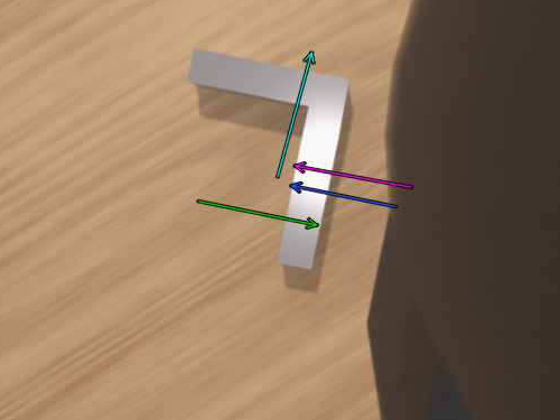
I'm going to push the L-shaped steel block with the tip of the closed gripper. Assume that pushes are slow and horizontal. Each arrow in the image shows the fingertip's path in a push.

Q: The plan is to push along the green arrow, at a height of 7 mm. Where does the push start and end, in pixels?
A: From (198, 201) to (316, 225)

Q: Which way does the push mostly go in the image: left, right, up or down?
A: right

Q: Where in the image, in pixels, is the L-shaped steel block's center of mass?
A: (290, 135)

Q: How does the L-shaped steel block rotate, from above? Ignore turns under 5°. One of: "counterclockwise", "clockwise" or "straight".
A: counterclockwise
